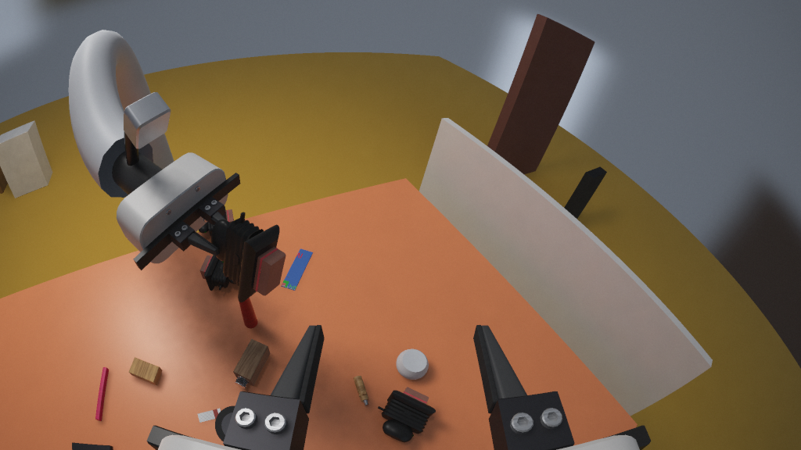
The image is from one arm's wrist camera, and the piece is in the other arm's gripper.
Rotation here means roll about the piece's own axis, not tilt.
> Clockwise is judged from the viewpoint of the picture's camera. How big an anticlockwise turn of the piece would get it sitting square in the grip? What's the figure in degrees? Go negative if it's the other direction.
21.2
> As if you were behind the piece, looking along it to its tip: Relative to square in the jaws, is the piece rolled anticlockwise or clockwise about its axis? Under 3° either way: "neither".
anticlockwise
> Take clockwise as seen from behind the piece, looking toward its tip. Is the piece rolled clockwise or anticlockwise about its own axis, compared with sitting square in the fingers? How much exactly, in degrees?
anticlockwise, 21.2°
